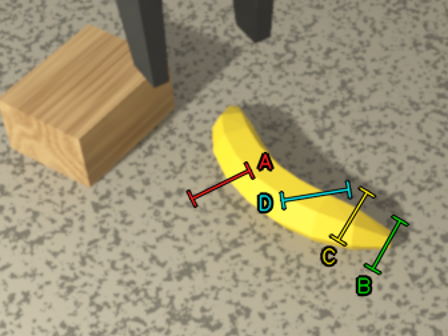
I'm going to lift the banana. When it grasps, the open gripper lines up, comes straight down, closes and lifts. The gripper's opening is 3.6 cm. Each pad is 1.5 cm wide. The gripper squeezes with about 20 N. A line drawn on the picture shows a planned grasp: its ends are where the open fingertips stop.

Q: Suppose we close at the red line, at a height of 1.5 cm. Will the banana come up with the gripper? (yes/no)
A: no
